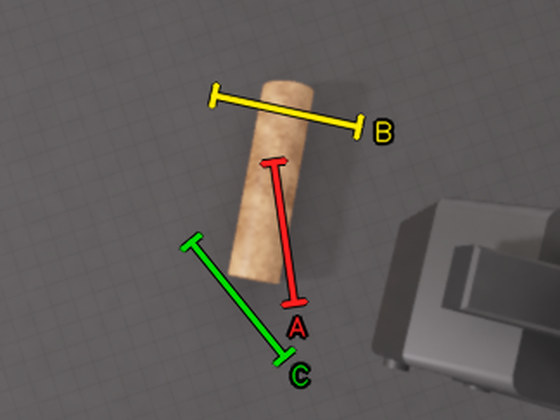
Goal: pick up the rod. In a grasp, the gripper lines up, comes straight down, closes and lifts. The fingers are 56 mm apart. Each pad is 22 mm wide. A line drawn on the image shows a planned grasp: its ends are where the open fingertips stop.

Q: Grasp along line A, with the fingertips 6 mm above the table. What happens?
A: A finger hits the rod on the way in.
